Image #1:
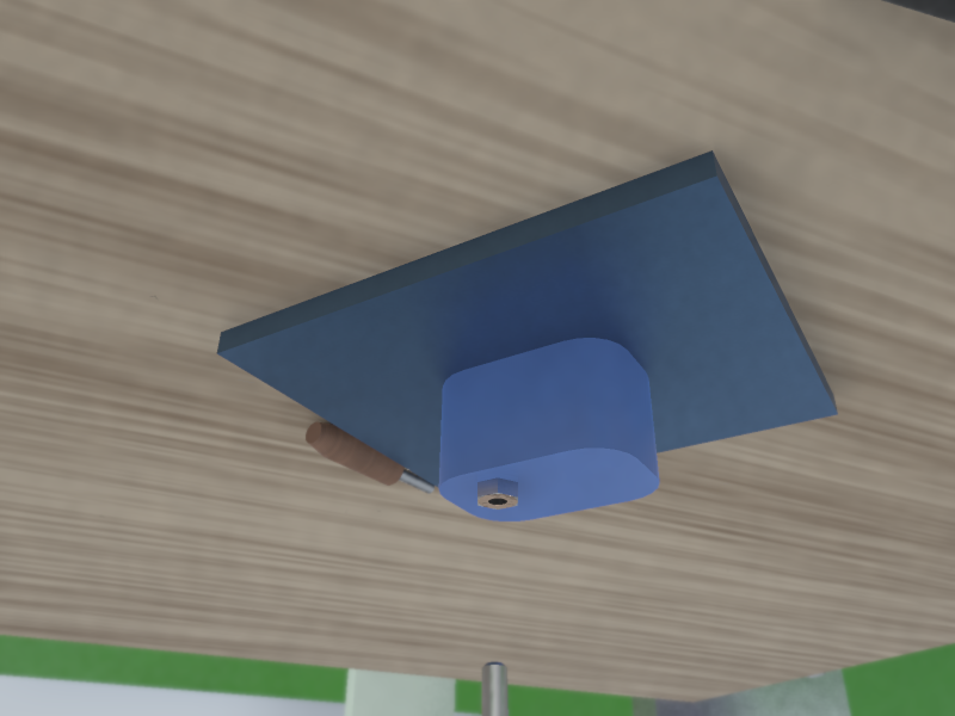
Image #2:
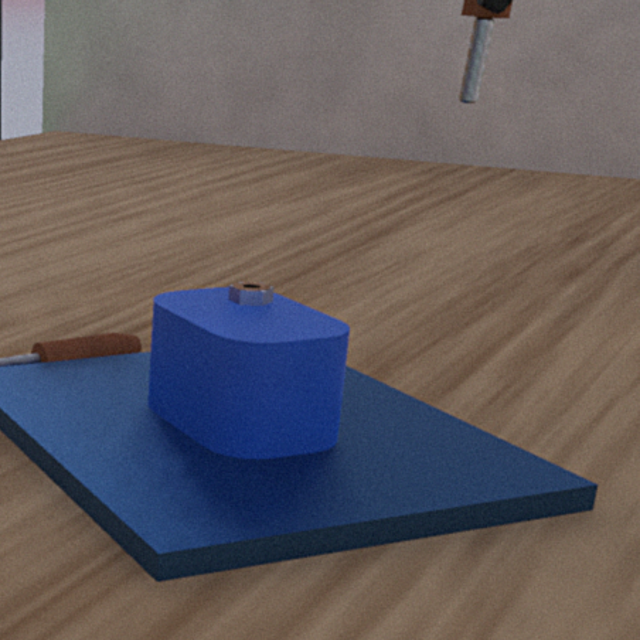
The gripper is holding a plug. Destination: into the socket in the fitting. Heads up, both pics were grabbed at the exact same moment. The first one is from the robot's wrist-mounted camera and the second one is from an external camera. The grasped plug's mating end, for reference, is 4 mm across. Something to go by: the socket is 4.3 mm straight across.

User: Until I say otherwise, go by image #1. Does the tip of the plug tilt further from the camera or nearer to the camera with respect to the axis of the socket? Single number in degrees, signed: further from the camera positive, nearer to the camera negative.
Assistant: 3

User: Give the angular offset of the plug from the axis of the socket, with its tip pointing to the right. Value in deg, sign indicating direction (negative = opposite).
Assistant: -1

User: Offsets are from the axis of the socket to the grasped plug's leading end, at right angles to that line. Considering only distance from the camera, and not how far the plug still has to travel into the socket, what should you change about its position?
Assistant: Move it farther from the camera
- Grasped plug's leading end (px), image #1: (494, 664)
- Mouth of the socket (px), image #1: (497, 501)
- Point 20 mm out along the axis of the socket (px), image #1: (497, 590)
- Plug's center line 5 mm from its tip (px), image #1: (494, 698)
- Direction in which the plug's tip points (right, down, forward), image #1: [0.00, -0.83, 0.56]
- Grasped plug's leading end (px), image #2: (467, 102)
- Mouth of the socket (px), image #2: (251, 286)
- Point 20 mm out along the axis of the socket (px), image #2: (258, 202)
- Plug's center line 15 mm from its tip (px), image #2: (481, 31)
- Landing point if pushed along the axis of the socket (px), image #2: (440, 294)
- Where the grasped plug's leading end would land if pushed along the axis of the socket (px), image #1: (494, 414)
